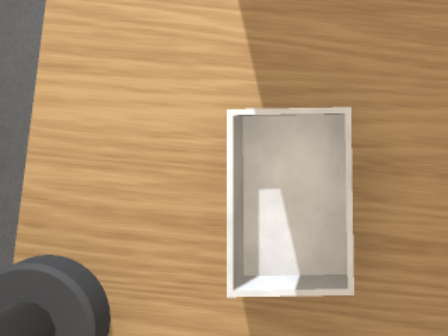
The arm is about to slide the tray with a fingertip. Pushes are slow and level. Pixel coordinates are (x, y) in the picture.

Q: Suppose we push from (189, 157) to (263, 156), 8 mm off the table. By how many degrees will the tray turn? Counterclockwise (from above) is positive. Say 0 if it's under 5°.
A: -13
